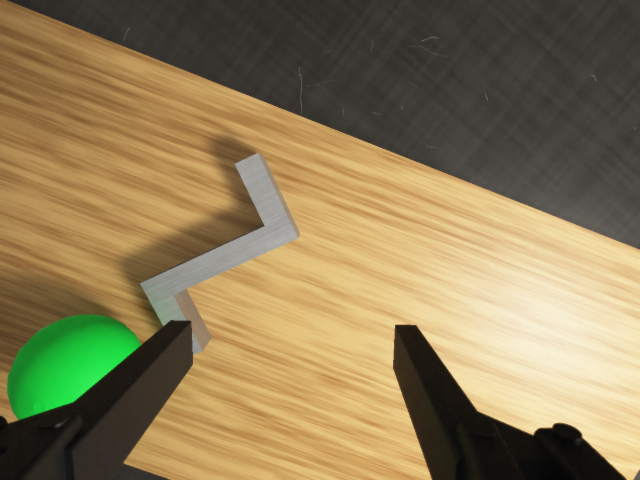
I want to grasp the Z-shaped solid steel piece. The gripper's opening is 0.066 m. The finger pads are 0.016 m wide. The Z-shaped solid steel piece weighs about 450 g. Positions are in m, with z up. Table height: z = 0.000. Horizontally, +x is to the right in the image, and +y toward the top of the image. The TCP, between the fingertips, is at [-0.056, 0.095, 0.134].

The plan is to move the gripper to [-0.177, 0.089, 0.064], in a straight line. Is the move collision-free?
Yes

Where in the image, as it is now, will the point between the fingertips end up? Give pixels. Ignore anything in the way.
[68, 295]

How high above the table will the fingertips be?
0.064 m
